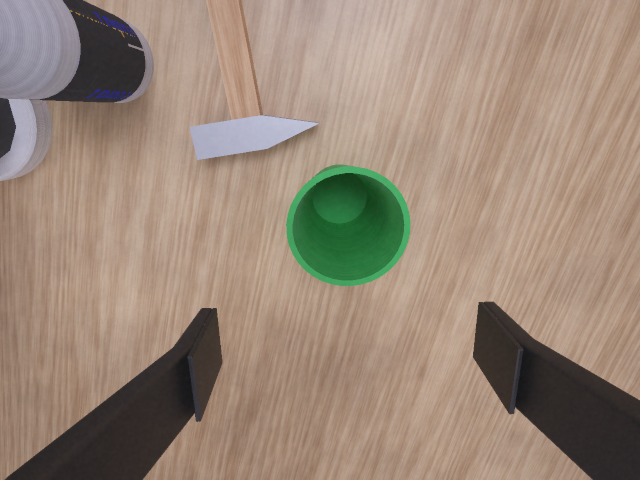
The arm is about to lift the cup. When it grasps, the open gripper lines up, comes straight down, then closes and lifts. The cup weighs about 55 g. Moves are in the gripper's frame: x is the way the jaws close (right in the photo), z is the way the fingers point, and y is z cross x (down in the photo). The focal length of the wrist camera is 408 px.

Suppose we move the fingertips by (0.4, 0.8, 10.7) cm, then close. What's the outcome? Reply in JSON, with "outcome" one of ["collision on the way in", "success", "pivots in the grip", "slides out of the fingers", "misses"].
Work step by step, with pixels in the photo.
Open fingertips: (265, 256) and (416, 253)
Their height above the table: 6.4 cm
Way in: clear.
The fingers overlap it by 2.6 cm from their tips.
Width at the pads: 6.1 cm
Once gripped, the pads press on it about 20° from head-on.
Weight: about 55 g
Center of mass: (343, 209), 2.5 cm horizontally from the middle of where it's gripped
The pads can hold that.
Answer: {"outcome": "success"}

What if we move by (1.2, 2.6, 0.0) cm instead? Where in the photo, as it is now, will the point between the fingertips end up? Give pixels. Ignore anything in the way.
(378, 390)

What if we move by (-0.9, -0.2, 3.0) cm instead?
(321, 294)

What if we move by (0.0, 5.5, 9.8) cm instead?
(336, 329)

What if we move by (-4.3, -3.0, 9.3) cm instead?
(258, 203)

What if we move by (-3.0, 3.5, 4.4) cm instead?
(282, 349)

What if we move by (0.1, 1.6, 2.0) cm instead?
(346, 342)

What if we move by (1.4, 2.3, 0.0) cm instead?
(384, 384)

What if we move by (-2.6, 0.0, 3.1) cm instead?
(284, 298)
